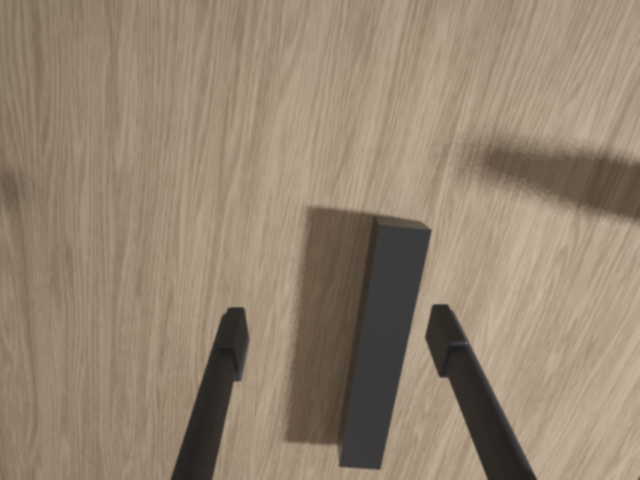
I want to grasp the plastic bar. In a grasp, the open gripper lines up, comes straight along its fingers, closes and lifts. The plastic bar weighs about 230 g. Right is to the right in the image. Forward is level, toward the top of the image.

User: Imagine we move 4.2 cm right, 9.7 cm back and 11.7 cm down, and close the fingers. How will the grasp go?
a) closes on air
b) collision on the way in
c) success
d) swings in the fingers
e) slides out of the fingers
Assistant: c
